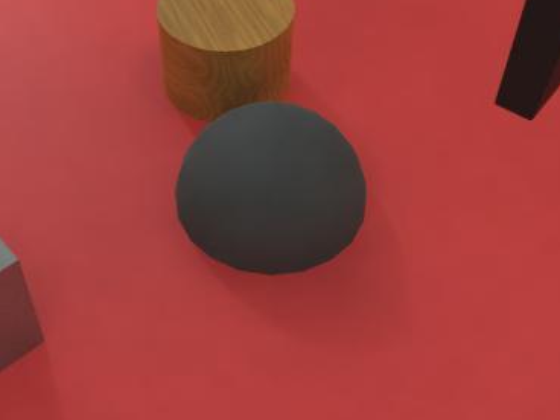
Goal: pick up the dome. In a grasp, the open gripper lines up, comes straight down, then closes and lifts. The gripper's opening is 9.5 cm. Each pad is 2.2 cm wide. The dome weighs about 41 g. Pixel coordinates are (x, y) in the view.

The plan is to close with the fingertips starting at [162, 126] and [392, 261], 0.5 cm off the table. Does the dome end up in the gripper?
Yes
